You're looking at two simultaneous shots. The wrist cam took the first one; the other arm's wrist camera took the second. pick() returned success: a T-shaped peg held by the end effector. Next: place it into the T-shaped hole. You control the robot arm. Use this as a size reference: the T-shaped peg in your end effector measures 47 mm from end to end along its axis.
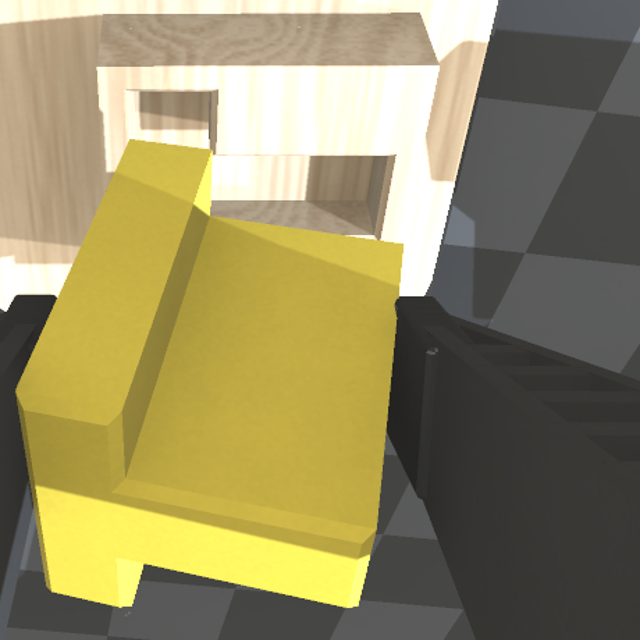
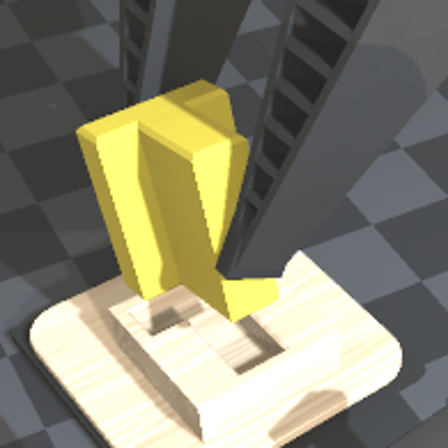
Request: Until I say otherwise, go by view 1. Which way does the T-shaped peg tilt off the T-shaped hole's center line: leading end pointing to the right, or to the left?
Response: right
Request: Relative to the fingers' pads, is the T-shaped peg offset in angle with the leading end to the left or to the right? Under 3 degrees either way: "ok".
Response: right
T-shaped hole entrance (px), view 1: (257, 200)
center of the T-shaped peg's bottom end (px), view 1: (262, 259)
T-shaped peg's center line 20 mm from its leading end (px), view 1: (236, 361)
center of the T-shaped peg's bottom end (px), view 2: (219, 286)
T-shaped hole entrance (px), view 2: (223, 320)
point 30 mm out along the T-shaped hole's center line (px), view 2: (214, 238)
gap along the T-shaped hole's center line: 13.2 mm
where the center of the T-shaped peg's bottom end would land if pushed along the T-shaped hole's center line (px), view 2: (223, 320)
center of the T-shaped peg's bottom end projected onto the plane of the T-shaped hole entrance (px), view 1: (257, 200)
